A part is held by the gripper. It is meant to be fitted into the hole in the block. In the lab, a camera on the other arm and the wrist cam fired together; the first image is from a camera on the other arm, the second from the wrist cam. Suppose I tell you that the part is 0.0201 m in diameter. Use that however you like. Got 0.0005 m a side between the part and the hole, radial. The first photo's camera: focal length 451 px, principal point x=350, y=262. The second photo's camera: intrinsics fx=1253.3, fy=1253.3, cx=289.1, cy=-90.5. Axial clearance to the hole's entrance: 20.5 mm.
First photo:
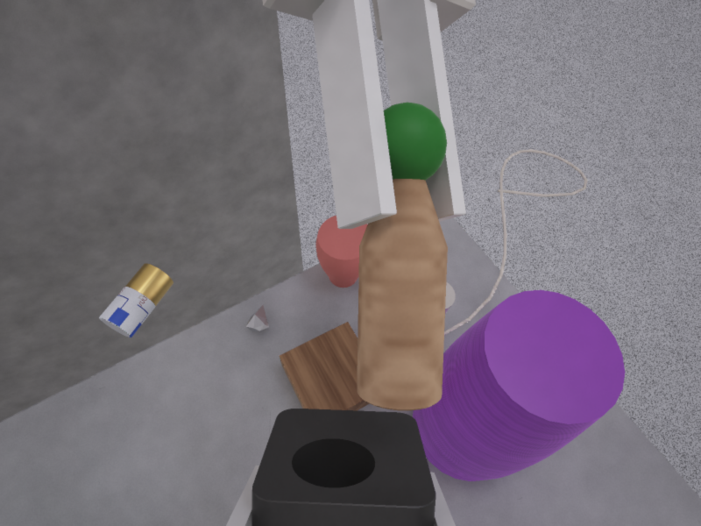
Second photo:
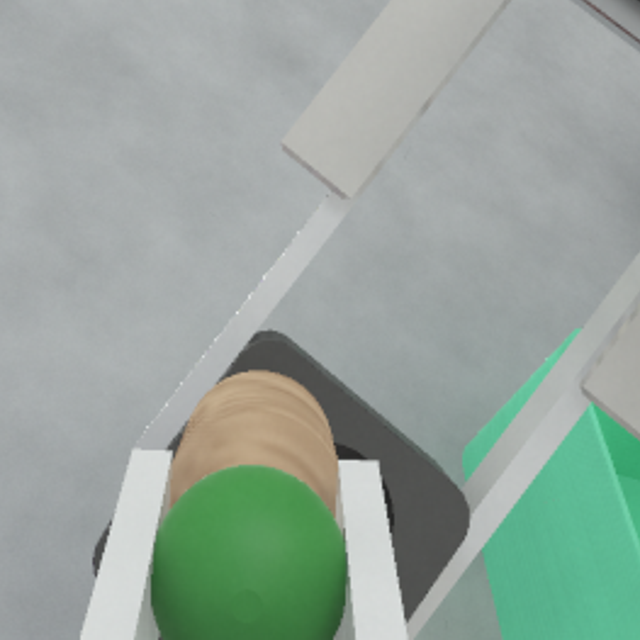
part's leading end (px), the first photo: x=398, y=393
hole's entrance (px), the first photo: x=333, y=461
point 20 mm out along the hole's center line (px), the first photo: x=336, y=386
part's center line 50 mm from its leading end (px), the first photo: x=404, y=180
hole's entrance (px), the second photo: x=322, y=518
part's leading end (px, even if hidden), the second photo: x=258, y=449
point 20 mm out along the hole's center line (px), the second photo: x=329, y=548
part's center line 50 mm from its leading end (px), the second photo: x=250, y=550
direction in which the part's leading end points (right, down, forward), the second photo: [-0.01, 0.22, 0.97]
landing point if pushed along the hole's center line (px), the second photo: x=258, y=429
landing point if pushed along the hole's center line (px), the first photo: x=394, y=472

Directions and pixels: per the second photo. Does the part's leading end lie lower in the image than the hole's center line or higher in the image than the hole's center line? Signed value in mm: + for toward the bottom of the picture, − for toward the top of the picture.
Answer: -12.3

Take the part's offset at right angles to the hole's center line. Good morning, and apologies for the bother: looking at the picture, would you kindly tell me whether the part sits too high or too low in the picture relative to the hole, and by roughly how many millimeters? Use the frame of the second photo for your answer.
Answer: Too high, by 12.3 mm

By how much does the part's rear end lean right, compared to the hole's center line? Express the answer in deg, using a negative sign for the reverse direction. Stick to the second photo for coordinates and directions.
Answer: 0

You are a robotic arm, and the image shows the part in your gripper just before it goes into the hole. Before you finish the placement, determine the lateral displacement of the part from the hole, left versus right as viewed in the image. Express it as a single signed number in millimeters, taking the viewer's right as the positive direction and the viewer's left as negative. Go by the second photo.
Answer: -9.5 mm

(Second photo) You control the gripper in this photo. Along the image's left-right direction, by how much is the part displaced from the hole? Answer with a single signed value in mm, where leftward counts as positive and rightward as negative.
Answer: +9.5 mm

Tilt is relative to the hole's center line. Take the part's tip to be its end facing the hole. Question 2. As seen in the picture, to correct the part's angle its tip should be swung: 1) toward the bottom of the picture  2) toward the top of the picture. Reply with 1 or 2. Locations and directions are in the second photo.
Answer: 1
